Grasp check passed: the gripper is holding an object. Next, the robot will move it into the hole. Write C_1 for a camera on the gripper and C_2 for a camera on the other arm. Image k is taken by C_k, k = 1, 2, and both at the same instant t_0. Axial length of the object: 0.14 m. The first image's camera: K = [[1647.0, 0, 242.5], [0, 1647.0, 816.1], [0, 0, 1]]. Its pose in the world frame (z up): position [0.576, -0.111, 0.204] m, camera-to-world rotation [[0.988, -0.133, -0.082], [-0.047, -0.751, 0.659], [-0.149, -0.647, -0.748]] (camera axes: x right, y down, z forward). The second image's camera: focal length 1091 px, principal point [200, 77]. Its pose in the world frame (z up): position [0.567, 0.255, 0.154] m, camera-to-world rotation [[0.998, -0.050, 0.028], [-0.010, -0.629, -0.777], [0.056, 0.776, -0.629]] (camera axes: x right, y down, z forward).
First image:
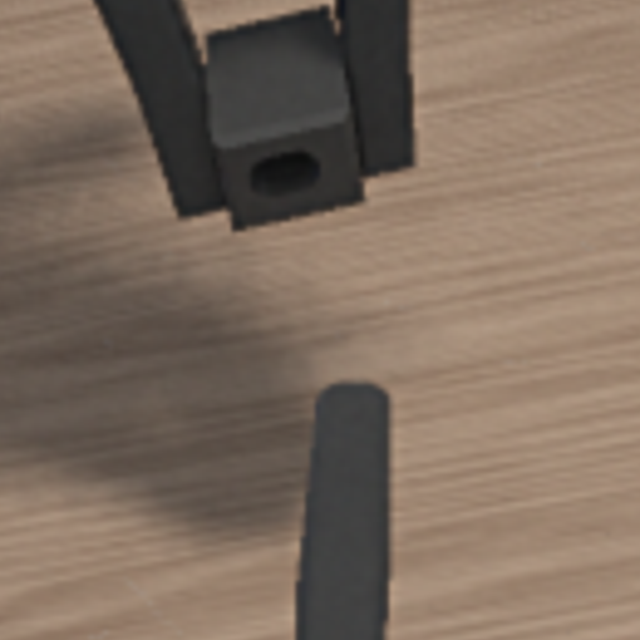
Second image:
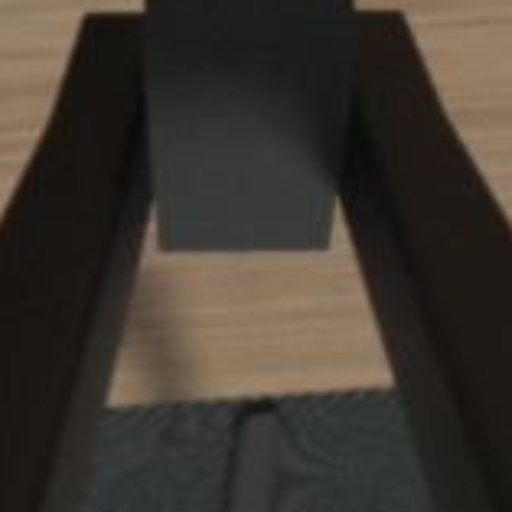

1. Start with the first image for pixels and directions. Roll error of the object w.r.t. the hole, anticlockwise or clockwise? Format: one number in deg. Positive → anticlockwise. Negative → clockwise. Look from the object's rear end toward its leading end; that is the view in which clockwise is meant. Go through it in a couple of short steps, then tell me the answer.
Across its leading end, its midline runs from [332, 391] to [376, 393]
Matched to the hole, that would run from [332, 396] to [376, 388]
So it's rolled about 12° clockwise
=> -12
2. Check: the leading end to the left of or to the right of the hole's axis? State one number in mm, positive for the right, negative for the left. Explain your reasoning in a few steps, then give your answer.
Leading end at [354, 392], hole at [284, 174]
Gap along the axis ≈ 62.5 mm
Pushed straight in, it lands at [319, 168]
Its miss has a component of 35.2 px to the right
Scale that way ≈ 6.49 px/mm
Offset = 35.2 / 6.49 = 5.4 mm
=> 5.4
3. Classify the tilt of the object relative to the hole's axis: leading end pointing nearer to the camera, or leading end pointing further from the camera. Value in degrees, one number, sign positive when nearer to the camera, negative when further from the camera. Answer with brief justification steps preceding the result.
If it were straight, the object would be seen about 33° from end-on
It's seen about 21° from end-on
Its rear end leans 33 - 21 = 12° nearer to the camera, so its leading end points further from the camera
=> -12
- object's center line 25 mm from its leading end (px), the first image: [349, 471]
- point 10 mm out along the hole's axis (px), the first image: [288, 205]
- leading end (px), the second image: [261, 407]
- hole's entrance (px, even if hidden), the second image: [234, 209]
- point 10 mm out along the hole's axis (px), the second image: [234, 249]
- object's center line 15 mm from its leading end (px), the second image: [253, 458]
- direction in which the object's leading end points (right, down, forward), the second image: [0.06, -0.80, -0.59]
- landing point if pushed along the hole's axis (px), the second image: [275, 206]
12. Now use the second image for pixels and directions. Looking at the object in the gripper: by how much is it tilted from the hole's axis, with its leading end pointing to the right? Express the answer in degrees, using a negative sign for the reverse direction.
3
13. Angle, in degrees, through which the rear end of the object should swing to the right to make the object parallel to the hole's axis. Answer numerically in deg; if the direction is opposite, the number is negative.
3
